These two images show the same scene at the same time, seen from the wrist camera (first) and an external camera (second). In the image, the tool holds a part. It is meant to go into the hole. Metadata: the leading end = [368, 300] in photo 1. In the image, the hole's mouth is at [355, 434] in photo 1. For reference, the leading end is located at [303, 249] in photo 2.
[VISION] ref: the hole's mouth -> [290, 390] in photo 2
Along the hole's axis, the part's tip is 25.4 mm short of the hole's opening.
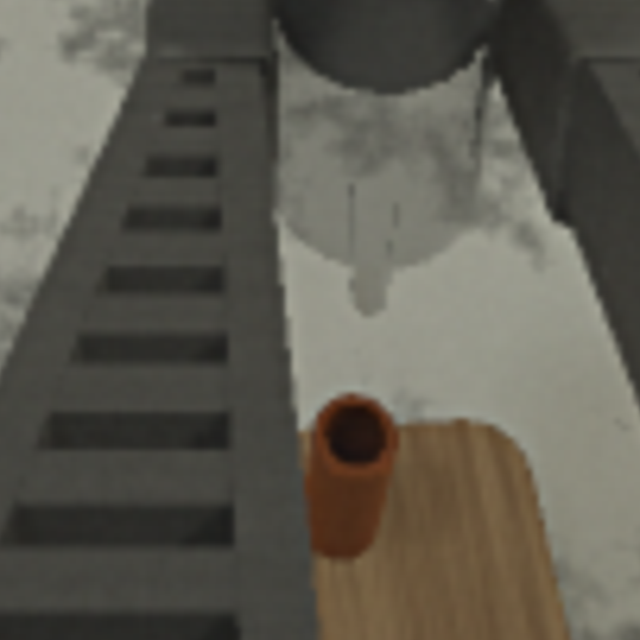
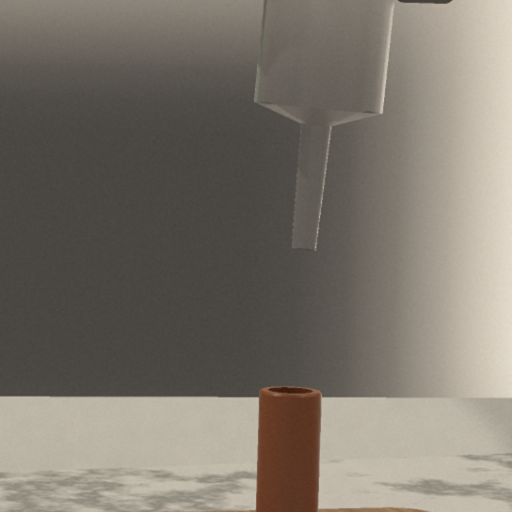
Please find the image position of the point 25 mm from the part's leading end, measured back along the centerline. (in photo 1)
[374, 175]
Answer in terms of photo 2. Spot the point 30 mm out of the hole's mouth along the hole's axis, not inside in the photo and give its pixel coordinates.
[295, 220]
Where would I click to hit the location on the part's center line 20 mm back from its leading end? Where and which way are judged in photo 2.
[315, 134]
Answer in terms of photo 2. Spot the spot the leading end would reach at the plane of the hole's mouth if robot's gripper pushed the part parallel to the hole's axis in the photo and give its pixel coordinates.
[299, 394]
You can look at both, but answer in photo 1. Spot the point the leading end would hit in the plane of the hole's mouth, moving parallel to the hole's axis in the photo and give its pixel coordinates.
[351, 395]
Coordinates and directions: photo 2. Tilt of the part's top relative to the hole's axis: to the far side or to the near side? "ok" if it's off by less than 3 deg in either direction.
ok
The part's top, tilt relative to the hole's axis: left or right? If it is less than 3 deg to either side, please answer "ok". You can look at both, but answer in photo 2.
Right
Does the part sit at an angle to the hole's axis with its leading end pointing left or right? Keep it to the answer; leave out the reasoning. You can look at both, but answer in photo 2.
Left
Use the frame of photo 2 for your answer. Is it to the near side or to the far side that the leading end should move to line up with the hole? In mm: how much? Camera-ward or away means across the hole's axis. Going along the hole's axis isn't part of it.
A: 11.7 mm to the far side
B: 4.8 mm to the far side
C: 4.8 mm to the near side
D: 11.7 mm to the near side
B
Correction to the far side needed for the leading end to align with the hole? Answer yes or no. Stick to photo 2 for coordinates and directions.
Yes
